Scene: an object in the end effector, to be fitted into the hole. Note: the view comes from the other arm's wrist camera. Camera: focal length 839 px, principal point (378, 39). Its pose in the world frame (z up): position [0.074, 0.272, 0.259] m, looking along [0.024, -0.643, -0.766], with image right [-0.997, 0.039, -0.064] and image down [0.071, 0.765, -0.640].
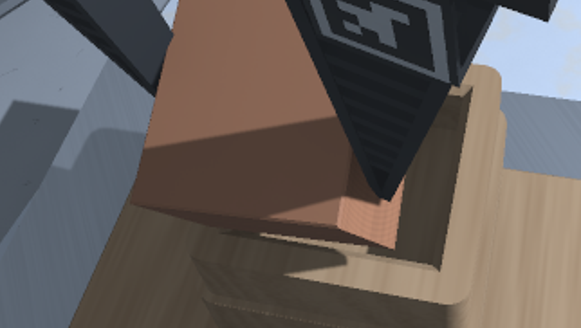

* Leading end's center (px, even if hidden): (315, 136)
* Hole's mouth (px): (352, 155)
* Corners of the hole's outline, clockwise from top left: (287, 67), (463, 91), (431, 260), (230, 226)
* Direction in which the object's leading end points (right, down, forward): [0.34, 0.34, 0.88]
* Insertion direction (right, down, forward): [0.06, 0.64, 0.77]
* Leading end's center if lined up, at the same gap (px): (348, 125)
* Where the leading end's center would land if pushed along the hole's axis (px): (322, 165)

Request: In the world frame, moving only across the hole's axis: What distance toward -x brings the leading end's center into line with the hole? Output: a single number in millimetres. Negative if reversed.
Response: 6.6

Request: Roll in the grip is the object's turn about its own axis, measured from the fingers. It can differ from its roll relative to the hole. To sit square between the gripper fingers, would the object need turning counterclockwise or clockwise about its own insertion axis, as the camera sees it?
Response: Clockwise

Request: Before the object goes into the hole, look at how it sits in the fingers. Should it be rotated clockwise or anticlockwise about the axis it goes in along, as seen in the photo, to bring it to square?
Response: It should be rotated clockwise.

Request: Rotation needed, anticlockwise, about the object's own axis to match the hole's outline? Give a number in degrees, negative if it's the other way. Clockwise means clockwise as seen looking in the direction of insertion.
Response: 1

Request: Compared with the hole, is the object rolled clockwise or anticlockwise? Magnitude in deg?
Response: Clockwise, 1°

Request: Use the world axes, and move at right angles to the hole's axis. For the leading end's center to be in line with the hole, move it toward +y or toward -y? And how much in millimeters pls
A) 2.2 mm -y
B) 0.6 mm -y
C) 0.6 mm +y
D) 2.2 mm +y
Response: A

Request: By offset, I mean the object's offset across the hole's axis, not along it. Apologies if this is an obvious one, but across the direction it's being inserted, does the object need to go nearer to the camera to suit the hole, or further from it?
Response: further

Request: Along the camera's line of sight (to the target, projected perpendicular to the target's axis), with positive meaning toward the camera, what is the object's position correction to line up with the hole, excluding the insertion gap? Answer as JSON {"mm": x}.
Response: {"mm": -1.1}

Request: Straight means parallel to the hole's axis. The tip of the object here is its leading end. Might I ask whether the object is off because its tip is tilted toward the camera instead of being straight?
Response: No

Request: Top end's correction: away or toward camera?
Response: away

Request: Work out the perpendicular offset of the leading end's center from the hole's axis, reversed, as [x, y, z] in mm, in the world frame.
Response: [-6.6, -2.2, 0.0]

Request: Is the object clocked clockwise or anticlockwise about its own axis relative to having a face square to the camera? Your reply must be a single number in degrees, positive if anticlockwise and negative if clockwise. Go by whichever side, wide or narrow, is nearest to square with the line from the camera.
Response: 24

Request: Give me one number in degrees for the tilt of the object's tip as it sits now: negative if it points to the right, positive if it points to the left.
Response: -19°

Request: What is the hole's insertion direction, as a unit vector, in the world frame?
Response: [0.00, 0.00, -1.00]
